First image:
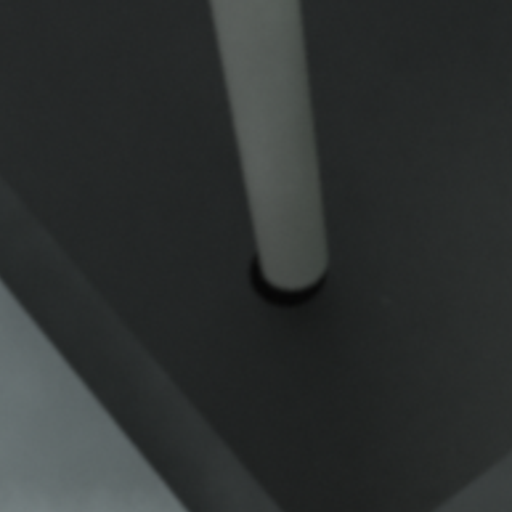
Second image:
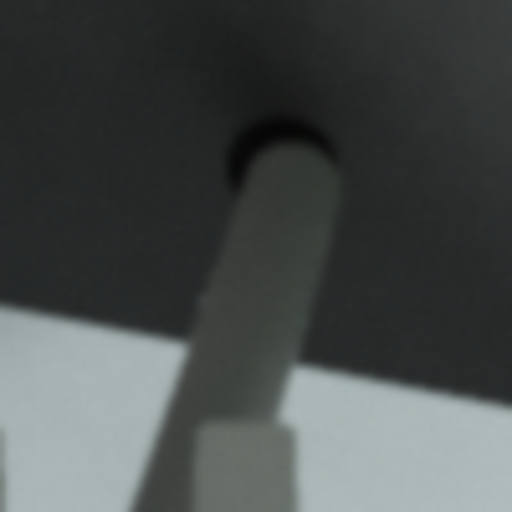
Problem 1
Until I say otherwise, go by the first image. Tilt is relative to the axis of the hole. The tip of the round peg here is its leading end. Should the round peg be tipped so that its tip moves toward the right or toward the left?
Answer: Its tip should move toward the left.
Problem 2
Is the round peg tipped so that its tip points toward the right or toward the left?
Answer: Its tip points toward the right.
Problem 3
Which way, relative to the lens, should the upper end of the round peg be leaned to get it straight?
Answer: Toward the lens
